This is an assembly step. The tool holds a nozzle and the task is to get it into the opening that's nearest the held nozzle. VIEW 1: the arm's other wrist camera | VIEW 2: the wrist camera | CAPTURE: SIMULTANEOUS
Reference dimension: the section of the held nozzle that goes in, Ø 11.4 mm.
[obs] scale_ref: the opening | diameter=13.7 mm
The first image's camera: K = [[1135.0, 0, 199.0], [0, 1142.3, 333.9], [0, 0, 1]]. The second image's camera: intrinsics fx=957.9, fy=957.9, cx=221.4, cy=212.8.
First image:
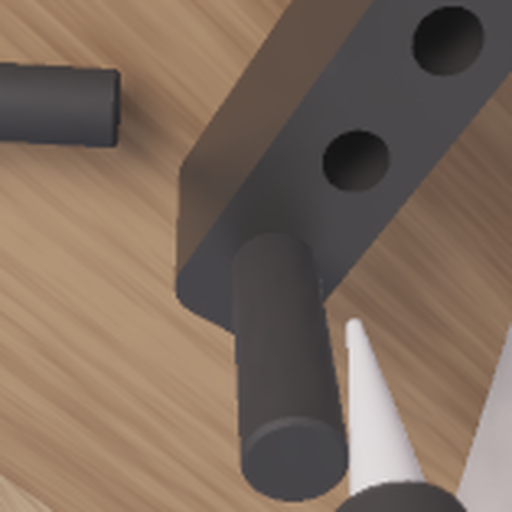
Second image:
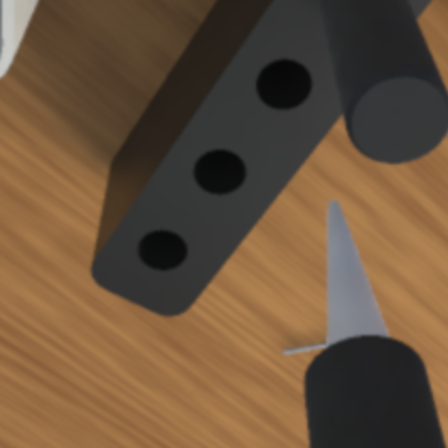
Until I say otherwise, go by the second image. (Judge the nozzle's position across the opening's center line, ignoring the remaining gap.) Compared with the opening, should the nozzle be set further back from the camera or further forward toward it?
Further back

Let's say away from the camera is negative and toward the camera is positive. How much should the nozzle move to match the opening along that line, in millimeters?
-1.0 mm

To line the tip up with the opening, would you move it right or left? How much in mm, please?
6.8 mm left

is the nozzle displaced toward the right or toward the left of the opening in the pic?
toward the right
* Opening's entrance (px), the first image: (355, 161)
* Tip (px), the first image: (354, 325)
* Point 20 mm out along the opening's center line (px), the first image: (368, 208)
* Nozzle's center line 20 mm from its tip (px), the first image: (370, 400)
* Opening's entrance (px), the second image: (284, 84)
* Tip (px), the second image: (333, 205)
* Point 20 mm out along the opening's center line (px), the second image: (288, 124)
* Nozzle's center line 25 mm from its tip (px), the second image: (348, 285)
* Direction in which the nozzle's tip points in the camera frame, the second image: [0.00, -0.56, 0.83]
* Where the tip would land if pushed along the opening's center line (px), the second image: (311, 76)
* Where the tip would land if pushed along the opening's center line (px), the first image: (323, 171)
